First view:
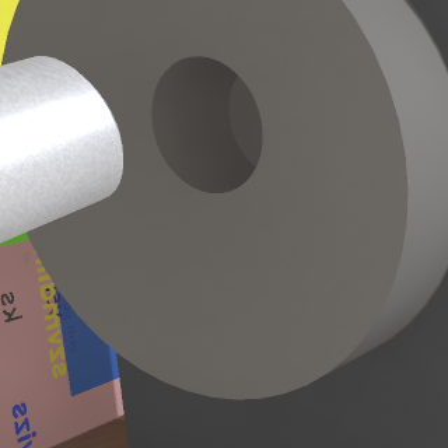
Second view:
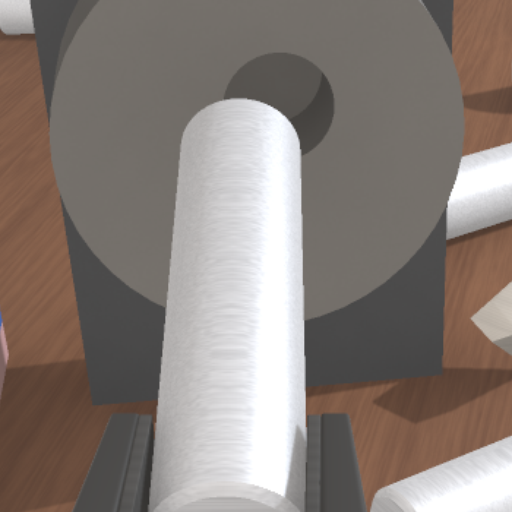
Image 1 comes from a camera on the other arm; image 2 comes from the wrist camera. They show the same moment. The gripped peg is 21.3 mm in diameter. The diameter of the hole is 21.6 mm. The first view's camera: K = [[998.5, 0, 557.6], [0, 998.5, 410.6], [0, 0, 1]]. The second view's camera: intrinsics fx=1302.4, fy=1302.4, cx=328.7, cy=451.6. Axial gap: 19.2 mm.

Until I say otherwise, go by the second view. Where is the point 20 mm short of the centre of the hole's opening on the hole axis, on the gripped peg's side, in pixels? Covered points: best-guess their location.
(289, 147)
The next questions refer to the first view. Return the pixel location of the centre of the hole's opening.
(206, 126)
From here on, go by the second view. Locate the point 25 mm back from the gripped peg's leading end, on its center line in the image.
(238, 232)
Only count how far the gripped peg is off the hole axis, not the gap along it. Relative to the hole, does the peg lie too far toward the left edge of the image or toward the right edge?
It lies too far toward the left edge.
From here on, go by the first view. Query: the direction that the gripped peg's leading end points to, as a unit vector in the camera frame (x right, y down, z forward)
[0.43, -0.49, 0.76]
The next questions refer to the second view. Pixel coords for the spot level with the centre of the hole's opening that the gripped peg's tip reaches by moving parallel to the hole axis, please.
(234, 108)
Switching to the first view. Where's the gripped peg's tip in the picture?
(74, 128)
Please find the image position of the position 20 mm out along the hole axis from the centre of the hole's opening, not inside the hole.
(117, 136)
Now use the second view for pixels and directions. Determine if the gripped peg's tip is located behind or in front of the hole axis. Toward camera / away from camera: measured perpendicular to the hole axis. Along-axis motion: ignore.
in front
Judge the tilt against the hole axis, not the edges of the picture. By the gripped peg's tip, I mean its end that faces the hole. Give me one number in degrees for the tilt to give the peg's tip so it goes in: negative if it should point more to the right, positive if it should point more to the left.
+7°
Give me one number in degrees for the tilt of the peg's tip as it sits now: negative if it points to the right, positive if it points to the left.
-7°
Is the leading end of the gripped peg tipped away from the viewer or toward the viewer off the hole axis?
toward
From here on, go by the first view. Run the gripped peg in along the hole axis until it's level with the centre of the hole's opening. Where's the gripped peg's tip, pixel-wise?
(162, 119)
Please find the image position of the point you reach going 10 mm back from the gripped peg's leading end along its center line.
(17, 148)
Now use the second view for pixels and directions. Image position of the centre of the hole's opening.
(278, 108)
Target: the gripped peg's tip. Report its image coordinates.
(240, 146)
